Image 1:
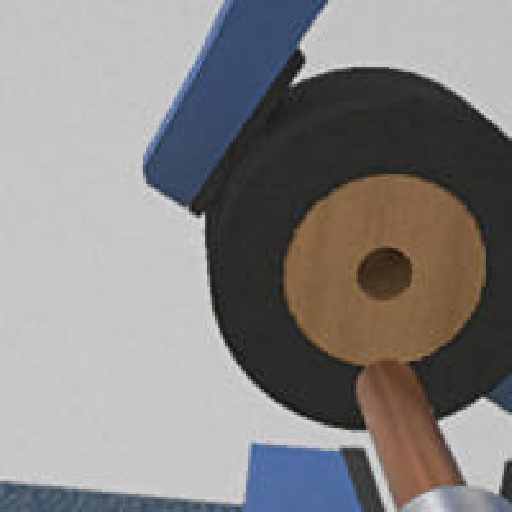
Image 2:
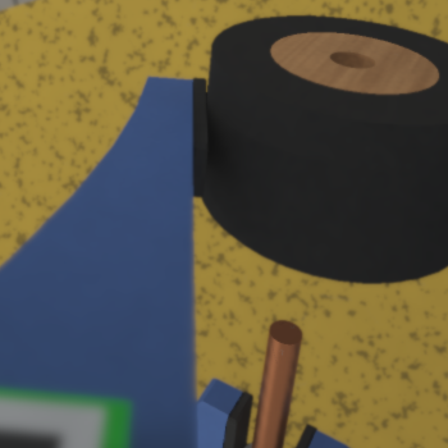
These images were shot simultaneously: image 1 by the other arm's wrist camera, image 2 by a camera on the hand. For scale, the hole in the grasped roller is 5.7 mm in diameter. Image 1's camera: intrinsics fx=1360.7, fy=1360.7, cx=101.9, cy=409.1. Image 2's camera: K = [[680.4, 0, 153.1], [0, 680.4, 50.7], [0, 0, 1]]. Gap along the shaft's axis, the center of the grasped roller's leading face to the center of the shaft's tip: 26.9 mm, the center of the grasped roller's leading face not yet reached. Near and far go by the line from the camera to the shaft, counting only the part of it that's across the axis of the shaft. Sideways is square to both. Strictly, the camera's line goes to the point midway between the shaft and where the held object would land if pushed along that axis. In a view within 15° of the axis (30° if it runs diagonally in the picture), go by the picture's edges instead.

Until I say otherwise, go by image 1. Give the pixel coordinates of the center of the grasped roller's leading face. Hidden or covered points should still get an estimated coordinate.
(384, 274)
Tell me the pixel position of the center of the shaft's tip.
(386, 388)
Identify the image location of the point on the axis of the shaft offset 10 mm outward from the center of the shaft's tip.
(370, 348)
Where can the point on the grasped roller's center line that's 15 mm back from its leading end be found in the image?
(365, 236)
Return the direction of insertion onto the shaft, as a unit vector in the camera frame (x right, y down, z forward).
[-0.04, 0.38, -0.93]
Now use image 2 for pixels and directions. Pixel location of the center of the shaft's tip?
(285, 332)
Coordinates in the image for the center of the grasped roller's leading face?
(328, 199)
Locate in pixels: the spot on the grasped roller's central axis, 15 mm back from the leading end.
(345, 100)
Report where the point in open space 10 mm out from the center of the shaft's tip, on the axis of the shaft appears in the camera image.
(294, 280)
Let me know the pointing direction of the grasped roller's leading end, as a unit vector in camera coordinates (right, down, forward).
[-0.06, 0.93, 0.36]
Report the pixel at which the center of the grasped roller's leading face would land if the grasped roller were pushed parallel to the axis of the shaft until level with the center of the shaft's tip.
(301, 351)
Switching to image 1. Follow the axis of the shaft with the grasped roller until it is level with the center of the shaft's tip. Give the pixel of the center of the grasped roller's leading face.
(432, 365)
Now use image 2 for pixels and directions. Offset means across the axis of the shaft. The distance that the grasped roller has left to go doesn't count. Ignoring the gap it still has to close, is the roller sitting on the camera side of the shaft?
Yes
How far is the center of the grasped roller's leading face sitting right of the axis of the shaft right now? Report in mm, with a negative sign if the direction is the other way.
+2.8
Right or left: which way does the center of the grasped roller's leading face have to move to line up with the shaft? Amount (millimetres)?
2.8 mm left
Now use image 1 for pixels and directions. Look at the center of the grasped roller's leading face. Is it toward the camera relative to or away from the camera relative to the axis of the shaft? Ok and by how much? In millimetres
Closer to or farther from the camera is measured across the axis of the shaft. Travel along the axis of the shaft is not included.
0.2 mm toward
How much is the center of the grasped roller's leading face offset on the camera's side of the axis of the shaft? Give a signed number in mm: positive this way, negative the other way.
+0.2
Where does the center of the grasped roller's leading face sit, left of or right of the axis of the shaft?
right
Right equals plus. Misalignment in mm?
4.2 mm
